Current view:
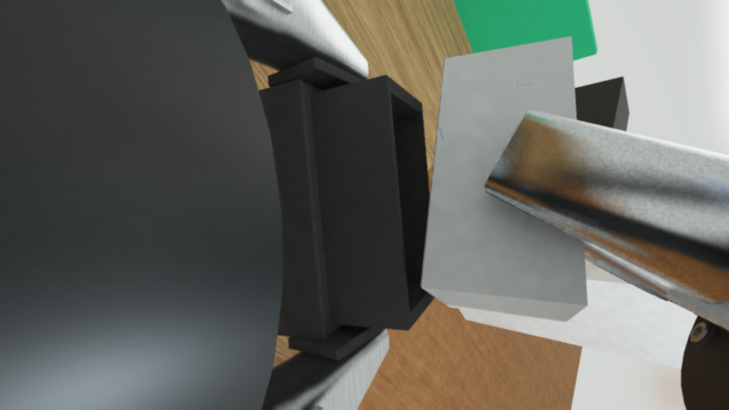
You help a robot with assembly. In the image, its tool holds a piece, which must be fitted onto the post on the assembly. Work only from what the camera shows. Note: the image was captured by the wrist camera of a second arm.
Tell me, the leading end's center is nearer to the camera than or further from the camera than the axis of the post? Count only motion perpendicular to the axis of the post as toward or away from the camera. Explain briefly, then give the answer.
Leading end at (446, 187), post at (416, 200)
Gap along the axis ≈ 5.0 mm
Pushed straight on, it lands at (425, 189)
Its miss has a component of 9.7 px further from the camera
Scale that way ≈ 1.19 px/mm
Offset = 9.7 / 1.19 = 8.2 mm
Final answer: Further
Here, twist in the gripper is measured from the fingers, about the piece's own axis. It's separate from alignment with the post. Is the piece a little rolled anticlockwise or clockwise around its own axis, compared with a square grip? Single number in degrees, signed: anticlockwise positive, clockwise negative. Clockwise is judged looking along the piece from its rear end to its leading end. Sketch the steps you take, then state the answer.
Across its leading end, its midline runs from (436, 298) to (453, 97)
Square in the fingers, that would run from (444, 298) to (447, 80)
So it's rolled about 18° clockwise
Final answer: -18
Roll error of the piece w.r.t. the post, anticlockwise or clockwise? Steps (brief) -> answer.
Across its leading end, its midline runs from (436, 298) to (453, 97)
Matched to the post, that would run from (446, 295) to (445, 76)
So it's rolled about 25° clockwise
Final answer: Clockwise
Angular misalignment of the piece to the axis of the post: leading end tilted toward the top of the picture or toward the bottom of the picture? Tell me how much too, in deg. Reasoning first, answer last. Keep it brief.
Leading end at (446, 187)
10 mm back along its center line: (491, 186)
If it were straight, that would be at (491, 183)
The difference has a component of 3.5 px toward the bottom of the picture
At about 4.49 px/mm, that's 3.5 / 4.49 = 0.8 mm
Its rear end leans asin(0.8 / 10) = 5° that way, so its leading end points toward the top of the picture
Final answer: Up, 5 degrees
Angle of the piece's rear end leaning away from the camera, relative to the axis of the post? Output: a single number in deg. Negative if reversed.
0
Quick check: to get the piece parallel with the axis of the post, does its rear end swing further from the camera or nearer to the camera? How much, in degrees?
0 degrees
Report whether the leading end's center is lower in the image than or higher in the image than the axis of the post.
Higher
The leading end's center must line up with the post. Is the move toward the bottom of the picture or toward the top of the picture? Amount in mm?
Down, 2.4 mm
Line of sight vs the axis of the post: 73 degrees
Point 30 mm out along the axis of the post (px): (575, 187)
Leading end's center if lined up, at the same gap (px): (439, 198)
